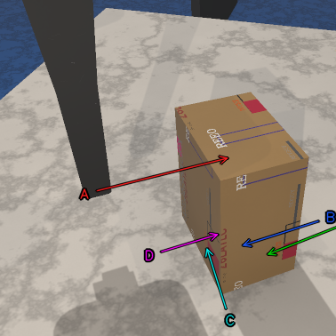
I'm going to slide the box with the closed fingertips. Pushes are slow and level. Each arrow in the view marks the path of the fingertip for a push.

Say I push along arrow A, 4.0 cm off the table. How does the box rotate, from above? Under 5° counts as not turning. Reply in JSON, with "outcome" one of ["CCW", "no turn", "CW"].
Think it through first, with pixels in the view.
The push goes from (96, 190) to (227, 158).
In the view, it goes mostly right.
The center of mass is at (236, 190).
The push's line passes above the center of mass.
Pushing right, above the center of mass, turns it clockwise.
Answer: {"outcome": "CW"}
